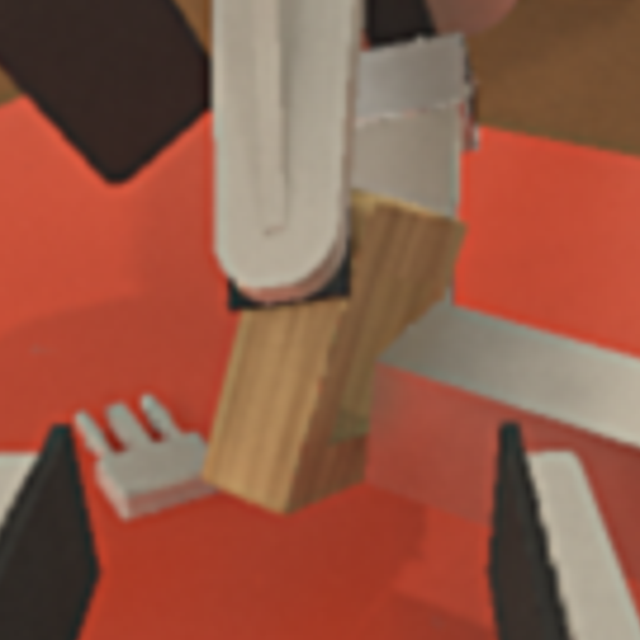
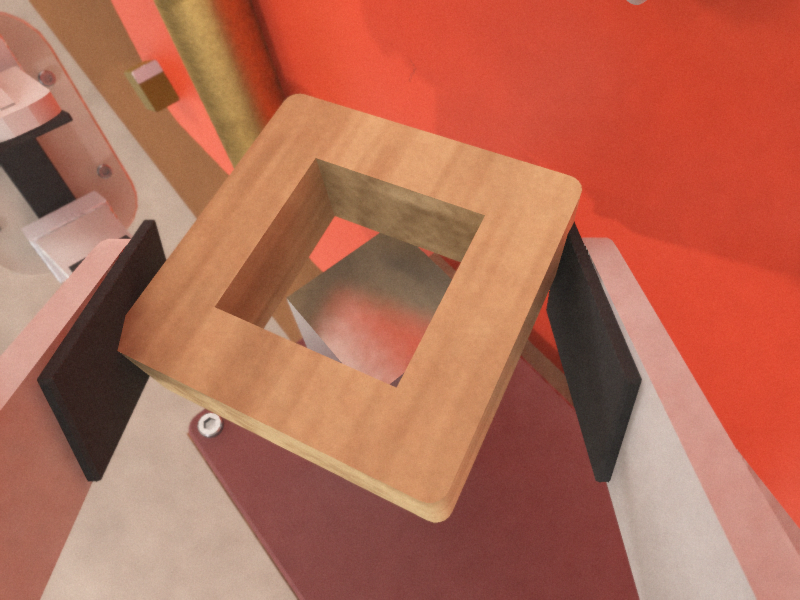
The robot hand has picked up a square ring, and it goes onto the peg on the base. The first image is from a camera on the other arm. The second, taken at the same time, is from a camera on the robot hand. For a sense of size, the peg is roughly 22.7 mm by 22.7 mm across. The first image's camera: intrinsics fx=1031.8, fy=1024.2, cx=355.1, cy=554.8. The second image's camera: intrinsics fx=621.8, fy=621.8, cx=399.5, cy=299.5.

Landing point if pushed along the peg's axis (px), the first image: (407, 367)
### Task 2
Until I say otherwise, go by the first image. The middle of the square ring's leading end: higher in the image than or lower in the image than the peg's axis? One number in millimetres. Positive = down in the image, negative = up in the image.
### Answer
-3.9
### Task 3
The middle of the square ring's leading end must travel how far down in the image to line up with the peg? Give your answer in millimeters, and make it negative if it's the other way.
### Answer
3.9
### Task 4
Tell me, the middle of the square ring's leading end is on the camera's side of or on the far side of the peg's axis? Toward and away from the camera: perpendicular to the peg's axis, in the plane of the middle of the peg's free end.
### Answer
Camera's side
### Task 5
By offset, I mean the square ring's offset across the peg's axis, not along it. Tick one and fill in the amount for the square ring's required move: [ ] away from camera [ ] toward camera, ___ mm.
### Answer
Away from camera, 1.0 mm
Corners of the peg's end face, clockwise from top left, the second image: (286, 297), (393, 223), (483, 310), (372, 398)
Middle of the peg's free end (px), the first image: (401, 391)
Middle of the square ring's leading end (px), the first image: (383, 359)
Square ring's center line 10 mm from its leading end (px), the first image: (329, 339)
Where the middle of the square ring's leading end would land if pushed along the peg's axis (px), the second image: (370, 323)
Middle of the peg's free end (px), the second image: (383, 303)
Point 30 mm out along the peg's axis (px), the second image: (366, 183)
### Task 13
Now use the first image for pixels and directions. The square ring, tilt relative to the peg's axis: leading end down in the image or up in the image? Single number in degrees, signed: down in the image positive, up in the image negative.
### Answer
2
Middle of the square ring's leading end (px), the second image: (367, 310)
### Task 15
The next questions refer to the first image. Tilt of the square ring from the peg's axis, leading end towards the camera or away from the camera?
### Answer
Away
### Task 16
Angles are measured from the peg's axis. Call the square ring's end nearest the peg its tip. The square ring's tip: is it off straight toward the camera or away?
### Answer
Away, by 3°.
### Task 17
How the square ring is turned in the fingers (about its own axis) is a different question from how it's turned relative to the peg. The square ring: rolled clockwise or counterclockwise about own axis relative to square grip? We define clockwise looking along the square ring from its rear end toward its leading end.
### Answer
Clockwise
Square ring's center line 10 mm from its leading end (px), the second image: (357, 278)
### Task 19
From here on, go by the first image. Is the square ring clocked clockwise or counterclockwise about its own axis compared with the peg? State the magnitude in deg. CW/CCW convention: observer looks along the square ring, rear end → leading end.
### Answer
Counterclockwise, 24°
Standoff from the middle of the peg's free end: 4.4 mm
